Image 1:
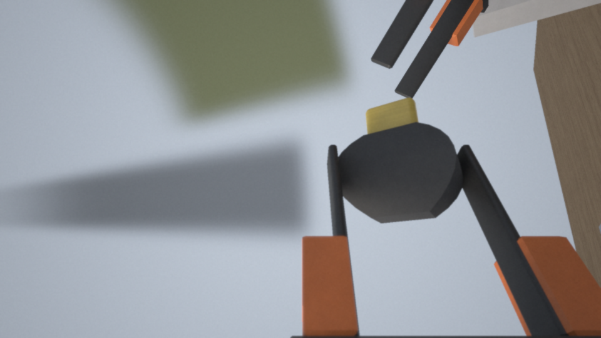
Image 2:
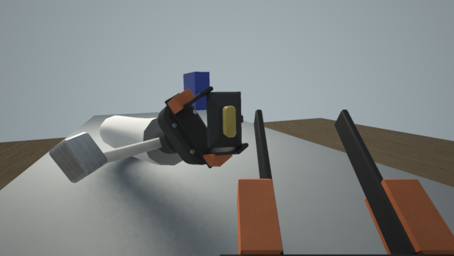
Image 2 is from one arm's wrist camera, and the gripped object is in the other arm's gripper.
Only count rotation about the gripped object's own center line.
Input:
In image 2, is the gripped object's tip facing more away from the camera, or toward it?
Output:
toward
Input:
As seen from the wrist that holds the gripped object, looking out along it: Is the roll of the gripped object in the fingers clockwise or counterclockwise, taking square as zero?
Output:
counterclockwise
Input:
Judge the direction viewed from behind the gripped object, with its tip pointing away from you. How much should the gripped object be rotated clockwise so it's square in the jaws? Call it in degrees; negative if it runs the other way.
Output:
31
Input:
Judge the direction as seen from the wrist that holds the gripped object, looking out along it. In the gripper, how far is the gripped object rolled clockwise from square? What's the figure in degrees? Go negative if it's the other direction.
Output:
-31
